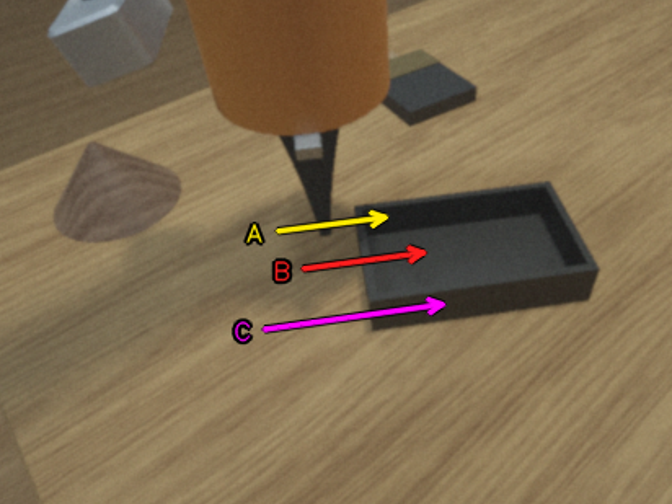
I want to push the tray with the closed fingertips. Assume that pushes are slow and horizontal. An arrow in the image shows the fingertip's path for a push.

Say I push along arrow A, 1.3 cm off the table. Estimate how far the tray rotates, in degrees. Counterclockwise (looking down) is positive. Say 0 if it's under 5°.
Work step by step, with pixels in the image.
The push goes from [278, 231] to [384, 217].
In the image, it goes mostly right.
The center of mass is at [466, 256]. Projected to the push's height, it's at [467, 249].
The push's line passes above the center of mass.
Pushing right, above the center of mass, turns it clockwise.
Answer: -8
